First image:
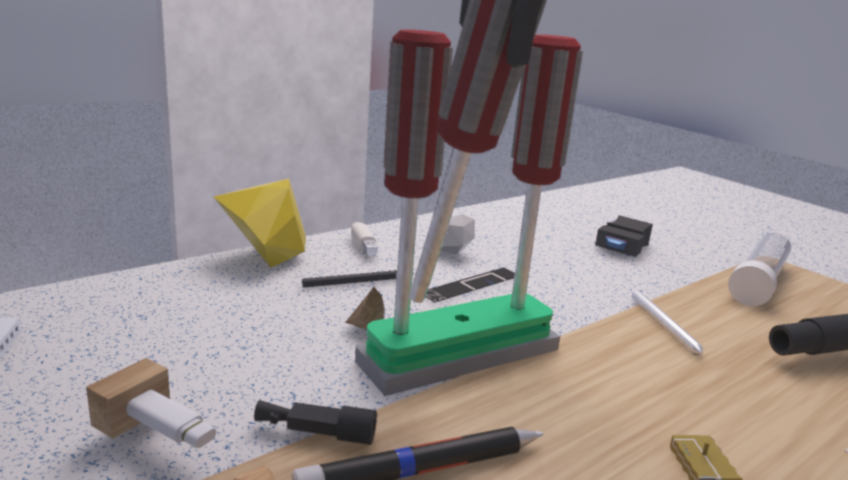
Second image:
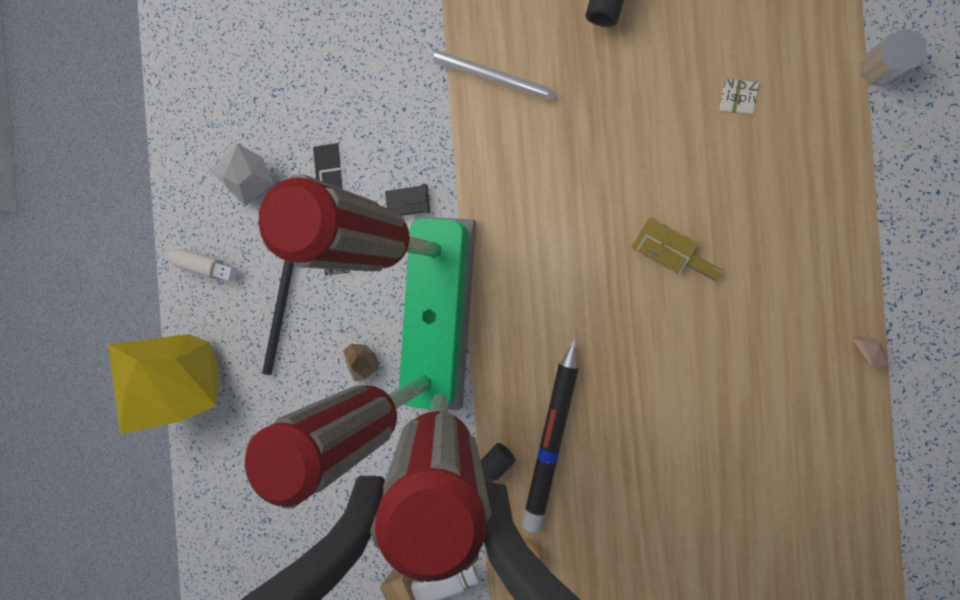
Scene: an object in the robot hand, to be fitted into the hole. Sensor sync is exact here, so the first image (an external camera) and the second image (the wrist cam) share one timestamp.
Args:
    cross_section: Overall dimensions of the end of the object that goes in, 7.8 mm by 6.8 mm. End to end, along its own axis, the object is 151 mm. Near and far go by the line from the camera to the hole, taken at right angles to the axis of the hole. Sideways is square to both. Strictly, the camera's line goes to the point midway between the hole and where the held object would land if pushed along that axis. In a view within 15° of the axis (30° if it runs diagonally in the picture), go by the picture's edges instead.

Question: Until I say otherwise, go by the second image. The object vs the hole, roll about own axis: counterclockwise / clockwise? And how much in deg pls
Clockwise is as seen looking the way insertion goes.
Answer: 19 degrees clockwise
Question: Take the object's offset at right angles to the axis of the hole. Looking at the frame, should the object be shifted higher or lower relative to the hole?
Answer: Higher
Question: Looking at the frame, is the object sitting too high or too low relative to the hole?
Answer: Too low
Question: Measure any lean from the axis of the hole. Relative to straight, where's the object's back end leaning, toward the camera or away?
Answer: It's leaning toward the camera.
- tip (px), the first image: (416, 298)
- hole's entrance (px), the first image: (462, 317)
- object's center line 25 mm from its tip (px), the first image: (430, 255)
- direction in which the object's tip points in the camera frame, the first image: [-0.25, 0.81, 0.54]
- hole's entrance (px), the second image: (429, 316)
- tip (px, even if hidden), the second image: (439, 400)
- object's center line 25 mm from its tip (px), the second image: (439, 411)
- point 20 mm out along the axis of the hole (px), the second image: (417, 319)
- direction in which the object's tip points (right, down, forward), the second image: [-0.06, 0.00, 1.00]
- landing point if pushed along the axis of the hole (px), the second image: (452, 390)
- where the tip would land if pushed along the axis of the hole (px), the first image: (412, 347)
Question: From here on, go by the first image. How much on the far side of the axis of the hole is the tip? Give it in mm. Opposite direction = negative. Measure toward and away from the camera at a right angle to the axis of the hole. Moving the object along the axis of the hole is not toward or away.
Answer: -35.1
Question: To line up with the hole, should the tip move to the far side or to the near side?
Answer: far side
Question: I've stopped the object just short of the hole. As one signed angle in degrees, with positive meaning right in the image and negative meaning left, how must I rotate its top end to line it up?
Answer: -10°
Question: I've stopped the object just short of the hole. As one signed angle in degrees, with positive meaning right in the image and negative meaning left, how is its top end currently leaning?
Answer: 10°
